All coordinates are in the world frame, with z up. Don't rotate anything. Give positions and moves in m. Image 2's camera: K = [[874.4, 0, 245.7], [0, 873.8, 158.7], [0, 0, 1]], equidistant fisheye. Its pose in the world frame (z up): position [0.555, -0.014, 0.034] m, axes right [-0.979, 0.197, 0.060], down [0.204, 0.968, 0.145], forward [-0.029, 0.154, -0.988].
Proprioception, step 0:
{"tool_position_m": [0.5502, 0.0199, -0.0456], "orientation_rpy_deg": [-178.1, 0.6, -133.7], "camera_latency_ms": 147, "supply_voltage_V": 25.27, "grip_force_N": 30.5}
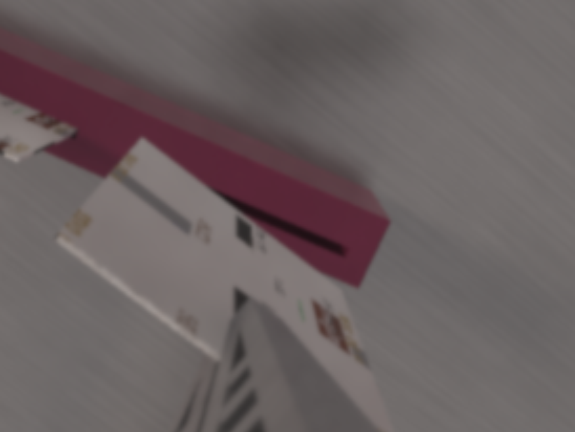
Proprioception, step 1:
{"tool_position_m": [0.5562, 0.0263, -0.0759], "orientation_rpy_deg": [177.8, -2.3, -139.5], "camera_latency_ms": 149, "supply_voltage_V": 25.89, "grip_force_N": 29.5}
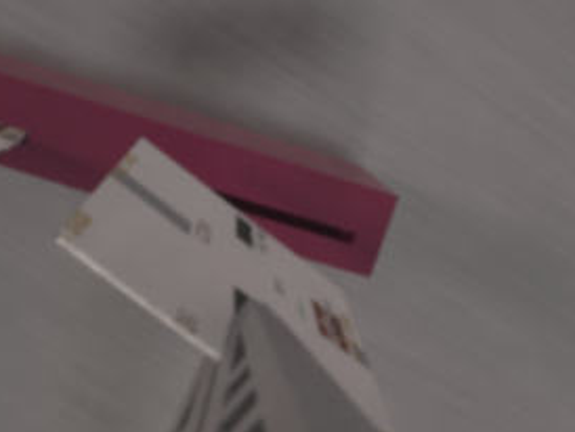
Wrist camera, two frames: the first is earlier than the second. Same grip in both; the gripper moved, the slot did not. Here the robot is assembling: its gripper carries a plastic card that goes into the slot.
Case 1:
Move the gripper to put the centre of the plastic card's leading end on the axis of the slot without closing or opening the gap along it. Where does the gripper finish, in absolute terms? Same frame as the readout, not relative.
[0.5562, 0.0263, -0.0759]
